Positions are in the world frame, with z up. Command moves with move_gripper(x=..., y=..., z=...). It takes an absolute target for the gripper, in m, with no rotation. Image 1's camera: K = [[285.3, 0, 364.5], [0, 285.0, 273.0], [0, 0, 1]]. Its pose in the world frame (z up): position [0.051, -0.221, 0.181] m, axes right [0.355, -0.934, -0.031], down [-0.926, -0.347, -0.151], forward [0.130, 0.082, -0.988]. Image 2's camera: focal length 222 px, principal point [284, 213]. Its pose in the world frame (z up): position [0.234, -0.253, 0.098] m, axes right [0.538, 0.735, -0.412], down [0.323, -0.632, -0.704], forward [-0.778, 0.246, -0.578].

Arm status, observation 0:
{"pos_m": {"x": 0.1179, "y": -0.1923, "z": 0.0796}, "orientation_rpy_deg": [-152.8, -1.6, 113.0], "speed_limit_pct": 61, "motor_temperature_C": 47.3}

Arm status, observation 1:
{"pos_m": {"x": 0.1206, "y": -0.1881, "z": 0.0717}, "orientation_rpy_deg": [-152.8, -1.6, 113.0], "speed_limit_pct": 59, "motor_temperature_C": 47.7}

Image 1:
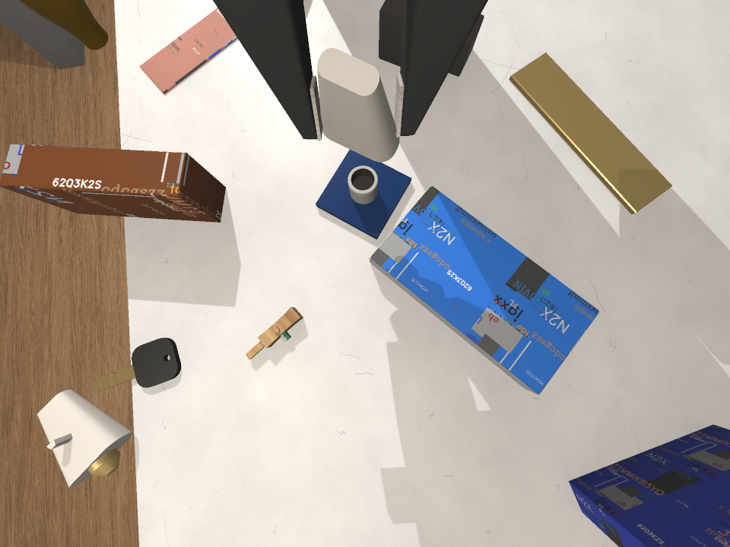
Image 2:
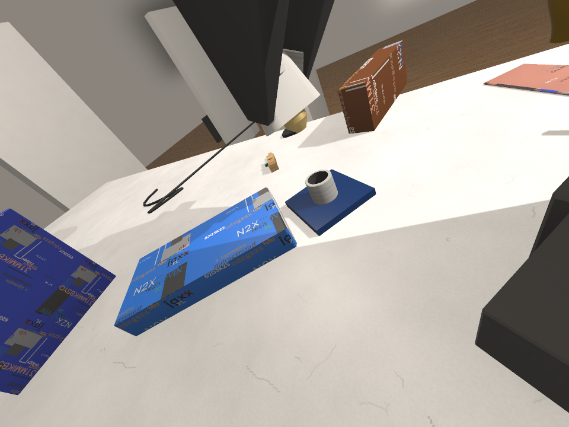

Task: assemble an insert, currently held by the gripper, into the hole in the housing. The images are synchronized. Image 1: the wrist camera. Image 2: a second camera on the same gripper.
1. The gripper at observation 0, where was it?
{"x": 0.1179, "y": -0.1923, "z": 0.0796}
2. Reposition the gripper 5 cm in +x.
move_gripper(x=0.1706, y=-0.1881, z=0.0717)
